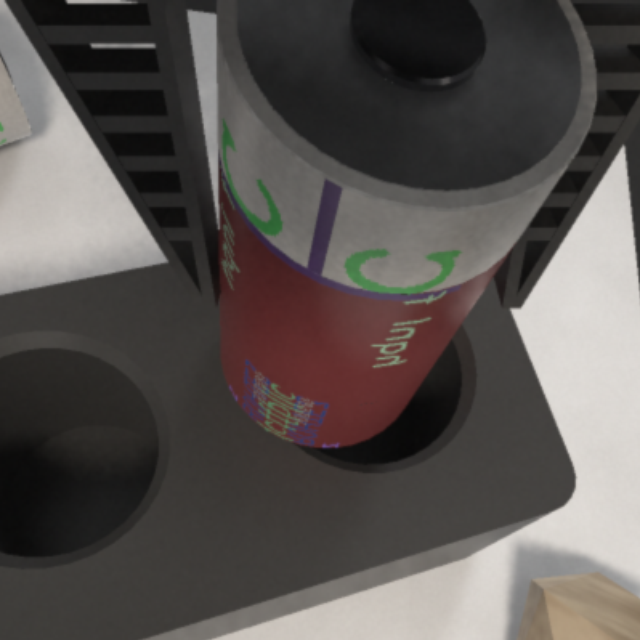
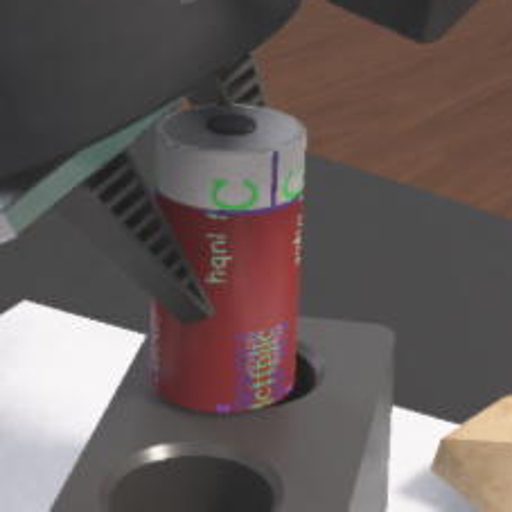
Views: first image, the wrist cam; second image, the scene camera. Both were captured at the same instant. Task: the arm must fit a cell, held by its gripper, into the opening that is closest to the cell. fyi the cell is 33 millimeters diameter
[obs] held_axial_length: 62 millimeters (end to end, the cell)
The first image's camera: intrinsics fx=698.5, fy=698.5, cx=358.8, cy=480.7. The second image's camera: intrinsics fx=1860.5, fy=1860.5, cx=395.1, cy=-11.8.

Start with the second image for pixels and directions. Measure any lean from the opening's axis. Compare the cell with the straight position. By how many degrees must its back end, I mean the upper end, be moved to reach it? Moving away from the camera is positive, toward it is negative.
-2°

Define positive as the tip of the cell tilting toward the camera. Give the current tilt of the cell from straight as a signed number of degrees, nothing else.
2

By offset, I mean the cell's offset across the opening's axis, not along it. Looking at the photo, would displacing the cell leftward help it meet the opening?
No

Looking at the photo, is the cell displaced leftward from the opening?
Yes

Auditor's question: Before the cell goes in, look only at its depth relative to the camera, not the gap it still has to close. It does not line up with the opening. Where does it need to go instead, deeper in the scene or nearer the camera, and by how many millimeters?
Deeper in the scene, 6 mm
